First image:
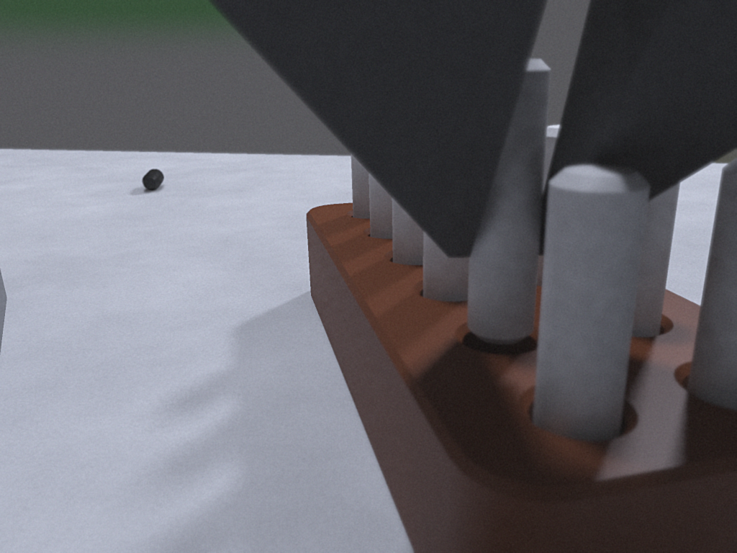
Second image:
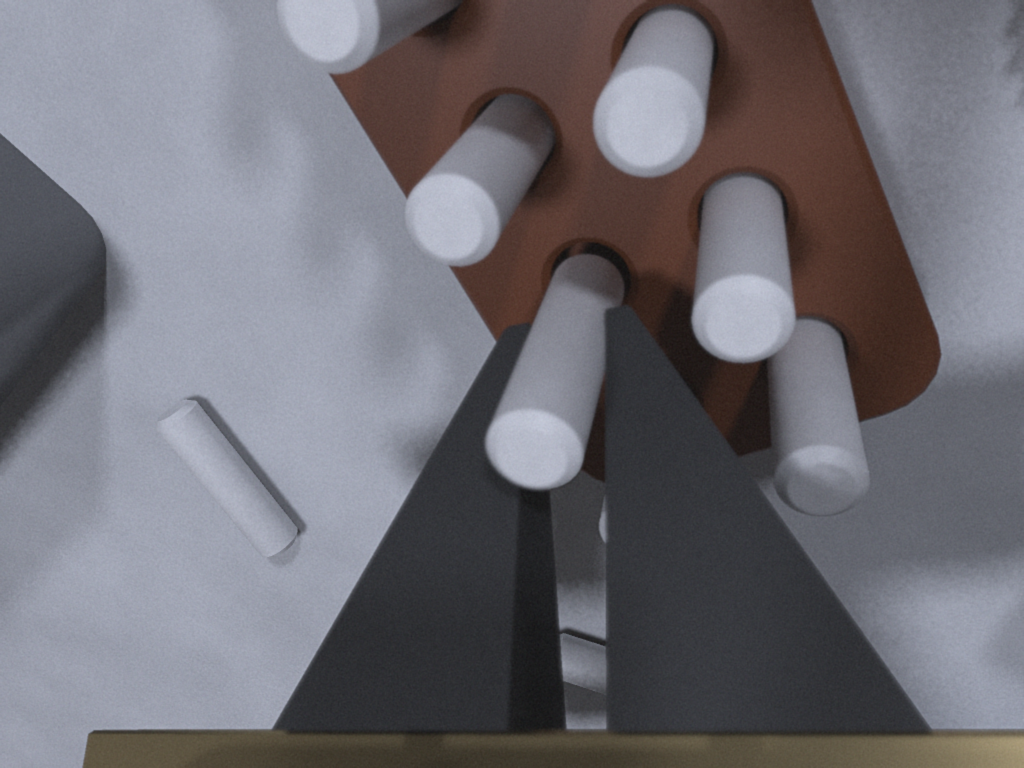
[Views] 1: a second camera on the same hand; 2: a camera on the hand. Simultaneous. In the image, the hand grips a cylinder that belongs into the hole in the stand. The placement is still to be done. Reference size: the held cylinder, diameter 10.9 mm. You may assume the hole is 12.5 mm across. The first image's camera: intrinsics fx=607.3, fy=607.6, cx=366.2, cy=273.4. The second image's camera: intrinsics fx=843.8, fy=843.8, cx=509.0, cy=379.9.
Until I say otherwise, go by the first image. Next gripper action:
It's lined up and straight, so guide it straight in.
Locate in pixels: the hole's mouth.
(499, 335)
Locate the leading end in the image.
(499, 334)
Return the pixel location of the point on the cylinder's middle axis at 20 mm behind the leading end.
(505, 219)
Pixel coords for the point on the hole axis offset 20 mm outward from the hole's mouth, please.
(504, 220)
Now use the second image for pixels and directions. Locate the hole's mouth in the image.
(589, 283)
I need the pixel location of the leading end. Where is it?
(589, 283)
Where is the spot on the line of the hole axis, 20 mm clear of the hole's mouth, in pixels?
(567, 349)
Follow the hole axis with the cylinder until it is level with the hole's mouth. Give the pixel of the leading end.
(589, 283)
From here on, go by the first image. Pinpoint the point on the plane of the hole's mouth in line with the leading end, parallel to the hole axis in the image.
(499, 335)
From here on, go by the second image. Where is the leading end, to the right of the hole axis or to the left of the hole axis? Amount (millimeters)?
0.0 mm
